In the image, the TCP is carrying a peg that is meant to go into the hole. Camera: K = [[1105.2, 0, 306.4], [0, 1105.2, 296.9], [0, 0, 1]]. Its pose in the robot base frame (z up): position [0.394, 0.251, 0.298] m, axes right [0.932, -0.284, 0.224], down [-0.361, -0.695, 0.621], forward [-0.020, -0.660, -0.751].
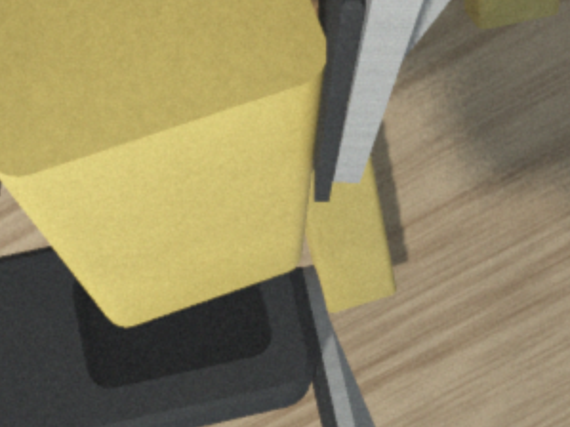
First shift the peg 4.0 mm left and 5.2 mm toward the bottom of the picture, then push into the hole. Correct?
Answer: Not yet. Roll the peg 7 degrees clockwise, as seen from its tail end. Then make that move, and guide it straight in.

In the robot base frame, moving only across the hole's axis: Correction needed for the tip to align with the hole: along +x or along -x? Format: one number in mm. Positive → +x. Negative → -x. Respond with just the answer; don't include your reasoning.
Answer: -5.5

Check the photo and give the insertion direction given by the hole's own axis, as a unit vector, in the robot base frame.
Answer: [-0.12, -0.78, -0.62]

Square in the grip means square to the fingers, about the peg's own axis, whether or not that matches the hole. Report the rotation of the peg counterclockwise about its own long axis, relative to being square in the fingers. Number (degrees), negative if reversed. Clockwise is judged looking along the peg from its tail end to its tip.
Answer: +20

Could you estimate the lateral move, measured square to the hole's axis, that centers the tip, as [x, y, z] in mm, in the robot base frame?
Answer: [-5.5, -1.6, 3.2]

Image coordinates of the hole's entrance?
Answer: (171, 312)

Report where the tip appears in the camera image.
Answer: (189, 236)

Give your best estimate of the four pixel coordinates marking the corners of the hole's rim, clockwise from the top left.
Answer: (67, 272), (249, 233), (276, 351), (91, 393)

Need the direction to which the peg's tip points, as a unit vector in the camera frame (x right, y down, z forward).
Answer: [-0.03, 0.20, 0.98]

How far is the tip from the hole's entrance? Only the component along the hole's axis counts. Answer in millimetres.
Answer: Unclear from nearly end-on: roughly 9 to 26 mm. A look from the side would help.

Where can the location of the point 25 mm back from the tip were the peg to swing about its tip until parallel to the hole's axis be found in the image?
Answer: (172, 174)

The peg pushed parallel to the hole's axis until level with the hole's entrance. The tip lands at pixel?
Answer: (200, 276)
